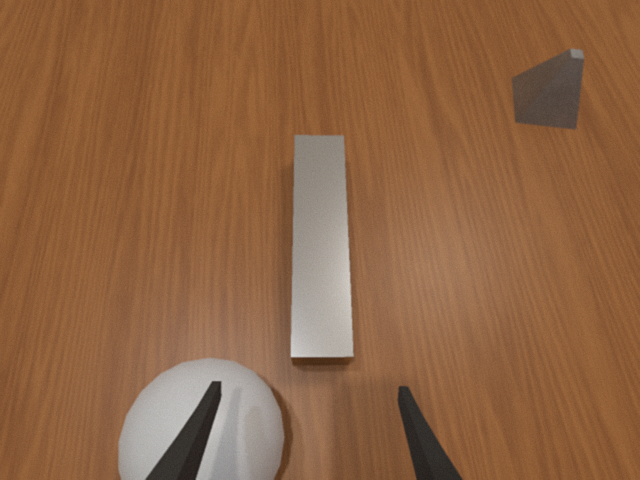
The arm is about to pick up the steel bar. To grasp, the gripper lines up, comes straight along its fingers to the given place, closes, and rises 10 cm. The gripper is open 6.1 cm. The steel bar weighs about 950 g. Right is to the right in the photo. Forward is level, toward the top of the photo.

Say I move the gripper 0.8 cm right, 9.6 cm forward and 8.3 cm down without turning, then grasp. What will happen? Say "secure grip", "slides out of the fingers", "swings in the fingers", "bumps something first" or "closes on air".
secure grip

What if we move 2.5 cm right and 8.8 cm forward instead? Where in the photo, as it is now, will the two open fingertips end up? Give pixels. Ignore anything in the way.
(299, 173) and (440, 177)

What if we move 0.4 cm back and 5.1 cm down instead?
(240, 409) and (376, 412)
